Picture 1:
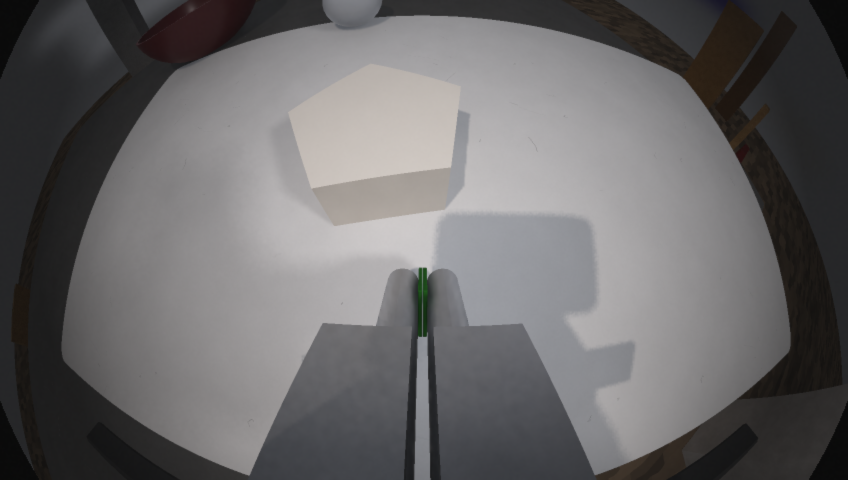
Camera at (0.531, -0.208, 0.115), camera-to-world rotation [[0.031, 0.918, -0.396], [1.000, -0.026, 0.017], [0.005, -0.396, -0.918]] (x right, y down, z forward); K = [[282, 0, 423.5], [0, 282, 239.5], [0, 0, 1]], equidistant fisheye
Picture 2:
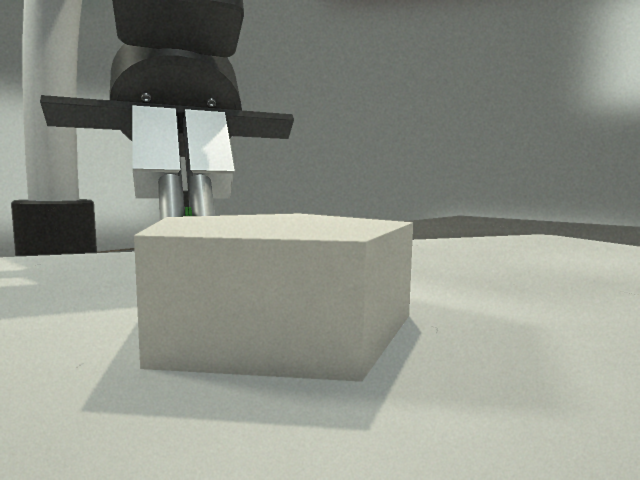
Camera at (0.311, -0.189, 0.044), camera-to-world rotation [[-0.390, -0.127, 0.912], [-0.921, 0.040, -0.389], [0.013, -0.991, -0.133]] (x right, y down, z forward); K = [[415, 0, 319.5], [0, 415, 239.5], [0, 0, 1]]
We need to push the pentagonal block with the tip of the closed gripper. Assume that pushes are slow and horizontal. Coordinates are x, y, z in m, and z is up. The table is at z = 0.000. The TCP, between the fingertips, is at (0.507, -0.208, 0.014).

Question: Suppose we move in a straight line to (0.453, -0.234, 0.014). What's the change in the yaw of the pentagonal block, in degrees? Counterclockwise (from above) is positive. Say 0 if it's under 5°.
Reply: -15

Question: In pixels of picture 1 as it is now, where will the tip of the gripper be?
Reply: (361, 173)

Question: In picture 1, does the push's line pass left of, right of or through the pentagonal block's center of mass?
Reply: Left of it
